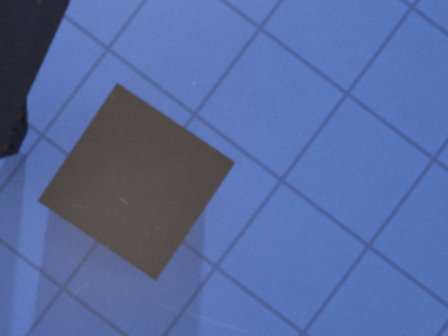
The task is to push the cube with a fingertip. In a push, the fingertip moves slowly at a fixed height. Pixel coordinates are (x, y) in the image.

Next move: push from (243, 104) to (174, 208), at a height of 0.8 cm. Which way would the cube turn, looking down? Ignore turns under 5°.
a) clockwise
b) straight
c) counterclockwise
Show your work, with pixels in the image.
In the image, it goes mostly down.
The center of mass is at (132, 186). Projected to the push's height, it's at (129, 190).
The push's line passes right of the center of mass.
Pushing down, right of the center of mass, turns it clockwise.
Answer: a
